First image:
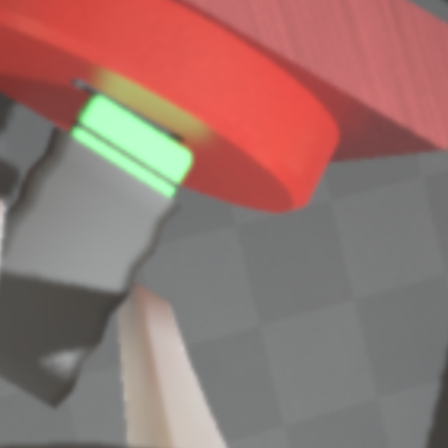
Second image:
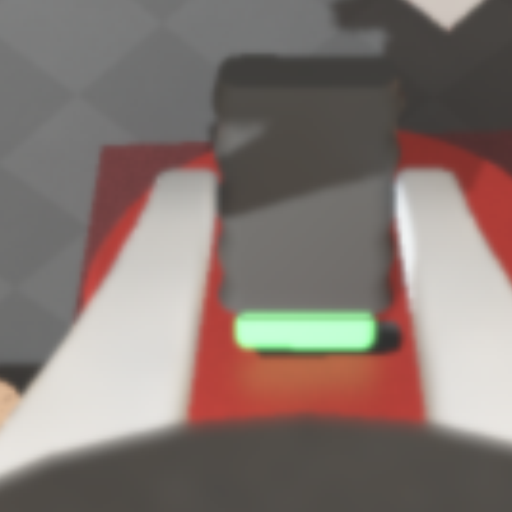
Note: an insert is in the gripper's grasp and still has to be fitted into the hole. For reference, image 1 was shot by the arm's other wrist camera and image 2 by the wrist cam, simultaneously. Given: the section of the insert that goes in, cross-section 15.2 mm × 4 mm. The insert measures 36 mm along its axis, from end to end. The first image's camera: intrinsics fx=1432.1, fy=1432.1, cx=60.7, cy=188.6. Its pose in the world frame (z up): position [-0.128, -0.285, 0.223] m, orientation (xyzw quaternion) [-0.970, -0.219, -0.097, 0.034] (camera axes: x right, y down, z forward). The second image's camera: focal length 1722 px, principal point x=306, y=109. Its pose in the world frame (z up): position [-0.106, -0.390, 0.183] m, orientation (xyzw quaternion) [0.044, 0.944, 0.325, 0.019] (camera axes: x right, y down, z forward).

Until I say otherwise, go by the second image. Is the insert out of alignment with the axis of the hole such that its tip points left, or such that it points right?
Left
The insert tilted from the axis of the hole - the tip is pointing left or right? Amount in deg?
3 deg left
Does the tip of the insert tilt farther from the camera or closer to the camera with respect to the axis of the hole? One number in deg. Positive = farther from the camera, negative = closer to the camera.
-1
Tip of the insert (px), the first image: x=141, y=125
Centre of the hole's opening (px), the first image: x=128, y=110
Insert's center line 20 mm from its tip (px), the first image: x=61, y=261
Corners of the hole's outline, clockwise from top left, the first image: x=67, y=81, x=76, y=77, x=189, y=140, x=177, y=143
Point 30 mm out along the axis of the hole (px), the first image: x=18, y=323
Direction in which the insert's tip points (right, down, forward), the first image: [0.51, -0.85, 0.11]
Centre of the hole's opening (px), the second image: x=328, y=339
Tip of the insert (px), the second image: x=305, y=334
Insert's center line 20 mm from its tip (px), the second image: x=306, y=196
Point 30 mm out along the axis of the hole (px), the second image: x=314, y=128
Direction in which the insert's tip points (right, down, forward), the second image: [-0.01, 0.80, 0.61]
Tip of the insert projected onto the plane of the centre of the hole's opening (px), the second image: x=306, y=339
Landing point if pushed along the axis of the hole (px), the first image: x=144, y=120
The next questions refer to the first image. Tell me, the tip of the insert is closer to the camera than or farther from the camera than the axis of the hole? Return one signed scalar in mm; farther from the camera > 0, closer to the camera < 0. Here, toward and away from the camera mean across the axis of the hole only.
0.5
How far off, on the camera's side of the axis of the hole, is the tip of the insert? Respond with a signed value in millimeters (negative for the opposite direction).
-0.5
